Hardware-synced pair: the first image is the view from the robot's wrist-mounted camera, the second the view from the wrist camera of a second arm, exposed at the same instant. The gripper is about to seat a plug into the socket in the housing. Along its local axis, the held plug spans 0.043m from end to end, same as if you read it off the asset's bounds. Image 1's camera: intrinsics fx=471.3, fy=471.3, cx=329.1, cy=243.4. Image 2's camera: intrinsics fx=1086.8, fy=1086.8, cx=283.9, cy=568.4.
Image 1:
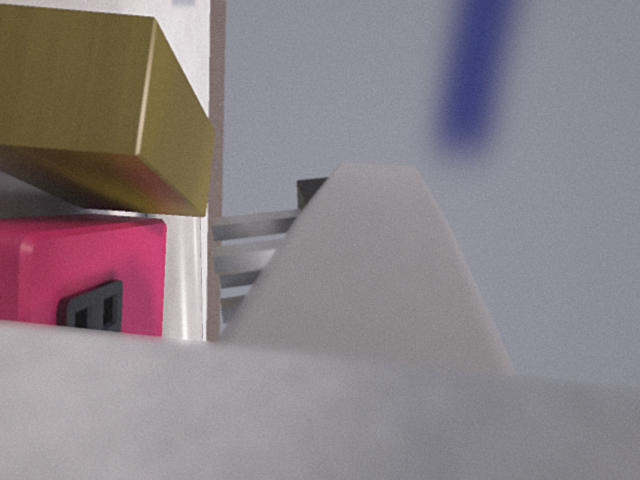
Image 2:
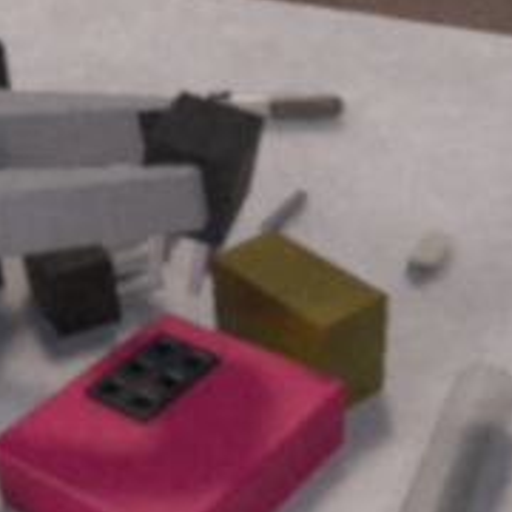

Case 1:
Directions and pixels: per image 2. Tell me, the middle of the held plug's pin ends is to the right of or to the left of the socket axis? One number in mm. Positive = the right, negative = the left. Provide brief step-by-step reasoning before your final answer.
Leading end at x=183, y=267, socket at x=152, y=372
Gap along the axis ≈ 25.7 mm
Pushed straight in, it lands at x=190, y=340
Its miss has a component of 41.6 px to the right
Scale that way ≈ 3.27 px/mm
Offset = 41.6 / 3.27 = 12.7 mm
Final answer: 12.7
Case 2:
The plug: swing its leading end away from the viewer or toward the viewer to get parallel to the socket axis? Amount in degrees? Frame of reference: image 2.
0°
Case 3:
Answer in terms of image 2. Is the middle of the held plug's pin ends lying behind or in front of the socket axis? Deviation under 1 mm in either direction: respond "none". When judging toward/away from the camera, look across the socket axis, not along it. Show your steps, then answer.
Image 2: leading end at x=183, y=267, socket at x=152, y=372
Image 1: leading end at x=220, y=293, socket at x=96, y=373
Let g be the gap along the axis, d the offset away from image 2's camera, and s the offset to the right in image 2
s ≈ 12.7 mm
In image 2 it looks 29.1 mm out along the axis: 0.81 g + 0.59 d - 0.01 s = 29.1
In image 1 it looks 20.6 mm out along the axis: 0.92 g - 0.35 d + 0.16 s = 20.6
Solving: g = 25.6 mm, d = 14.3 mm
Final answer: behind
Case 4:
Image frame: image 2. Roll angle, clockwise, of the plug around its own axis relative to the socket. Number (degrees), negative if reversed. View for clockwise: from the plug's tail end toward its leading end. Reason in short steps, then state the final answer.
Across its leading end, its midline runs from x=157, y=259 to x=208, y=275
Matched to the socket, that would run from x=162, y=255 to x=203, y=279
So it's rolled about 25° anticlockwise
Final answer: -25
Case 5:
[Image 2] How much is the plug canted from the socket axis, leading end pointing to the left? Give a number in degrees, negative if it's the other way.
15
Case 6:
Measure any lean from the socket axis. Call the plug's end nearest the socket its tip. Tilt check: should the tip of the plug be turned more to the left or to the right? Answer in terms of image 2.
right
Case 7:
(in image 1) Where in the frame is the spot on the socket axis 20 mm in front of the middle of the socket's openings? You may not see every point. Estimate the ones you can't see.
x=190, y=379
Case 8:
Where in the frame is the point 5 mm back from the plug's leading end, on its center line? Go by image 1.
x=244, y=290
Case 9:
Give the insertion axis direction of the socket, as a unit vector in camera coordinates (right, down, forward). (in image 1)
[-1.00, -0.07, -0.03]
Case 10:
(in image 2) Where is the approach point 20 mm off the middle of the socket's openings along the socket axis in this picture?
x=144, y=316
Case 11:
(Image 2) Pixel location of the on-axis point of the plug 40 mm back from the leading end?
x=207, y=135
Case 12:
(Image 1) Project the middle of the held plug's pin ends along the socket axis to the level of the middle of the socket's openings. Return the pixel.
x=97, y=284
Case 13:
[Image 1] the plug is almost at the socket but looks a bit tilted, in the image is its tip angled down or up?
its tip is angled down.
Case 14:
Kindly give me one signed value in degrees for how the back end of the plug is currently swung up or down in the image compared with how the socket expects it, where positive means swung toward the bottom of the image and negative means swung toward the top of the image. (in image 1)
-13°
